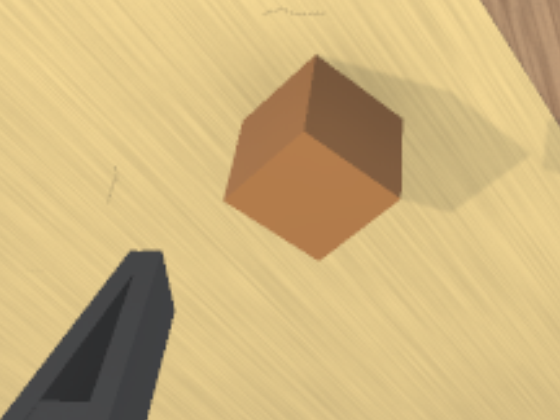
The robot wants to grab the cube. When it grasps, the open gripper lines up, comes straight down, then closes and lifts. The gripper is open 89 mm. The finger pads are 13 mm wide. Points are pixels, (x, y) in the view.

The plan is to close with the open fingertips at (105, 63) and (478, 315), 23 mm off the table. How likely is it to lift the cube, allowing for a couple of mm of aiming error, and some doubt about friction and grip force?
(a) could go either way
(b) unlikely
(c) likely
a
